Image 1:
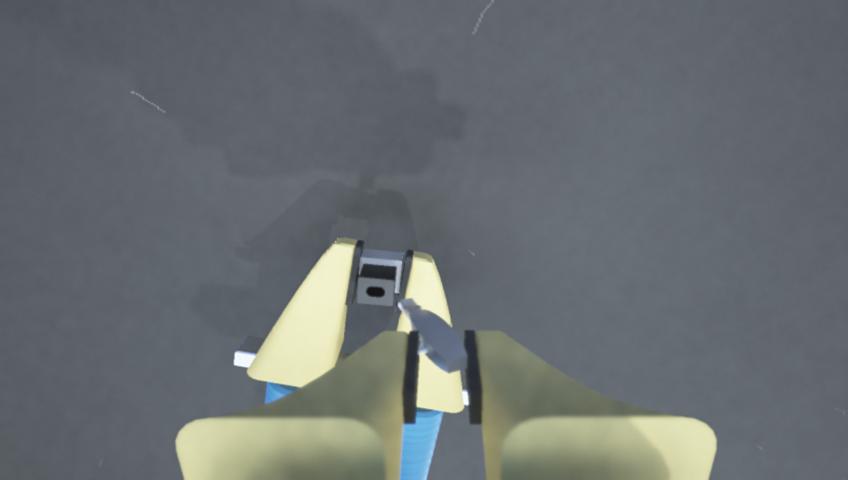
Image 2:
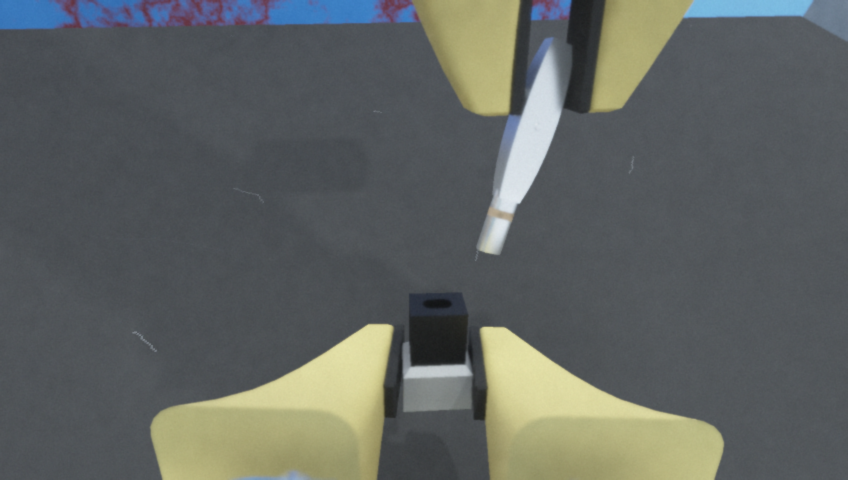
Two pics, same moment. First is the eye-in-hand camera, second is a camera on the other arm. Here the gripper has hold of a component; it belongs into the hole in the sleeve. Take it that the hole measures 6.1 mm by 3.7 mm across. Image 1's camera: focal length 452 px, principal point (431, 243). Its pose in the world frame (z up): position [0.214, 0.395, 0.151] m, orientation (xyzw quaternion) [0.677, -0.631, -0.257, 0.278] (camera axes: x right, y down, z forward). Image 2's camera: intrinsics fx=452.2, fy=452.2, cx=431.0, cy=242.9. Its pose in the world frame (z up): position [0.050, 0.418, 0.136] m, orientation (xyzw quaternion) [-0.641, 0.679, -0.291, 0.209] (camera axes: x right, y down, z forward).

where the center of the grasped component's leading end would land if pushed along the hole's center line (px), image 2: (484, 296)
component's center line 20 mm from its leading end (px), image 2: (521, 154)
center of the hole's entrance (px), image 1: (375, 291)
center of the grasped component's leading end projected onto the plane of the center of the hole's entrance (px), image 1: (408, 288)
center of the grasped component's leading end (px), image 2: (487, 251)

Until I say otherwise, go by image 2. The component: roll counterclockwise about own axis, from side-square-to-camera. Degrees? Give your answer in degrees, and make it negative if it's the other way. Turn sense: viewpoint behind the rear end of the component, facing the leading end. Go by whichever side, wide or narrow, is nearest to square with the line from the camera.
30.5

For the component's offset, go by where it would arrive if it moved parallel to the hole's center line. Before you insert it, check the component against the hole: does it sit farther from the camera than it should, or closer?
Farther

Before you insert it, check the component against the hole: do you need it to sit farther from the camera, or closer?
Closer
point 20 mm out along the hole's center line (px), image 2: (439, 210)
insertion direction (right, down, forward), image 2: [-0.02, 0.92, 0.39]
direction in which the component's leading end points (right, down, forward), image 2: [-0.29, 0.93, 0.21]
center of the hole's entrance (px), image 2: (437, 303)
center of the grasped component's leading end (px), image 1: (406, 303)
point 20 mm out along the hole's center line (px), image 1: (367, 322)

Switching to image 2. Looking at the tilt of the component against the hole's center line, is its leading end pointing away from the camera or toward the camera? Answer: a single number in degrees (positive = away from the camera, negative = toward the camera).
-11.5

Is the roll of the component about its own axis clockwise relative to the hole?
no

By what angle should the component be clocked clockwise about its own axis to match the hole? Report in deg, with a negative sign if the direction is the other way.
13.3
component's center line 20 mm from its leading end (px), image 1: (427, 327)
